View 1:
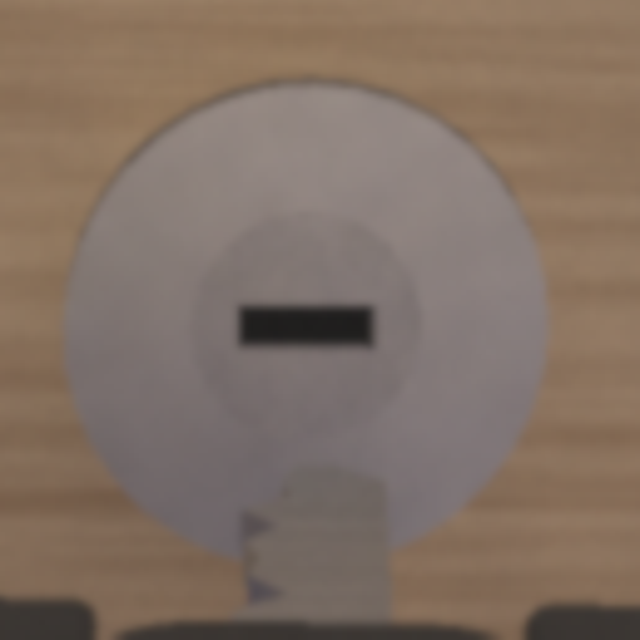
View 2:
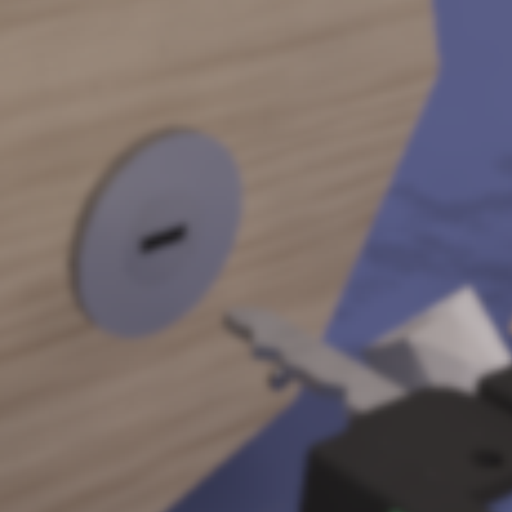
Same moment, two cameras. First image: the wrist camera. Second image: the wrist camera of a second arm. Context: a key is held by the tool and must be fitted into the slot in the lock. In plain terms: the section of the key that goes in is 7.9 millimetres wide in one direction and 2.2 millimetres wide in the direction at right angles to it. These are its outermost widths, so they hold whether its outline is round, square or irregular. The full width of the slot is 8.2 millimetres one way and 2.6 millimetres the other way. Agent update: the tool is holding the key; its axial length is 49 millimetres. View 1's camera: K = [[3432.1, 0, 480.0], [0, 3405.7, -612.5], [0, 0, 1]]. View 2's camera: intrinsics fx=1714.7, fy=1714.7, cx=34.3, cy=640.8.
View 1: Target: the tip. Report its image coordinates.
x=315, y=485
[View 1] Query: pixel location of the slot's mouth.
x=306, y=326
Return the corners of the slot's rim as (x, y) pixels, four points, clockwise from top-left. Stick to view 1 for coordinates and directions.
x=239, y=304, x=375, y=305, x=374, y=348, x=237, y=347
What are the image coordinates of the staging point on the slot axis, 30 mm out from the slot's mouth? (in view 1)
x=320, y=474
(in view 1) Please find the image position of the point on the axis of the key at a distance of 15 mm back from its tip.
x=313, y=565
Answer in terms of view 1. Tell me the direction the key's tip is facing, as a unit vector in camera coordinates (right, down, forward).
[-0.04, 0.04, 1.00]
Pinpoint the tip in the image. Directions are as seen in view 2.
x=230, y=316
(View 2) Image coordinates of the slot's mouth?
x=163, y=238
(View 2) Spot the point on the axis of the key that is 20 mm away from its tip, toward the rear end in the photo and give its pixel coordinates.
x=334, y=379
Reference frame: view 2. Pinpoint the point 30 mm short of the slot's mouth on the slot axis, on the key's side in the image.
x=320, y=331
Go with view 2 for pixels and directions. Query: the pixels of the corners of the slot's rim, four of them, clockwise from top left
x=140, y=237, x=186, y=222, x=185, y=239, x=139, y=255
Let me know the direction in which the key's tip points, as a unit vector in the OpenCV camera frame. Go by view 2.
[-0.59, -0.52, 0.62]
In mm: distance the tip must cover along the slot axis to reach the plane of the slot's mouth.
14 mm
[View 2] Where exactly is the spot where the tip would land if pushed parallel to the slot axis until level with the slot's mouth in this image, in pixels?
x=161, y=274
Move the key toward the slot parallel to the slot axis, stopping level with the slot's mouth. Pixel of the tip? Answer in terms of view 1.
x=309, y=415
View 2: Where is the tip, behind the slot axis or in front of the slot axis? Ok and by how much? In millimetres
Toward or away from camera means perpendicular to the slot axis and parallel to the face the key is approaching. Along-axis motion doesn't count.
3 mm behind
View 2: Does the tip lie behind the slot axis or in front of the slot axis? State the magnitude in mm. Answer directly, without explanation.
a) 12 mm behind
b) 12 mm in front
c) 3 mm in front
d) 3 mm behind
d
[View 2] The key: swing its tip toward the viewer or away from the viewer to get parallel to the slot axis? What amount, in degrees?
2° toward
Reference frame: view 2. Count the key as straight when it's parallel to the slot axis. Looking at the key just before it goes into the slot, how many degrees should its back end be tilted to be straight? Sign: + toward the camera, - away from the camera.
-2°
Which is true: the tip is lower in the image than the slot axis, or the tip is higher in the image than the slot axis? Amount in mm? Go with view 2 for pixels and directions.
4 mm lower
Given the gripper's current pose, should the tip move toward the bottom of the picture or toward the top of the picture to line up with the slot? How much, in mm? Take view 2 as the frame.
4 mm up
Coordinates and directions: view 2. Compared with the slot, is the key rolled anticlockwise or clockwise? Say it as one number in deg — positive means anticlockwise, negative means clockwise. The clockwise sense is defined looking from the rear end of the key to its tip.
0
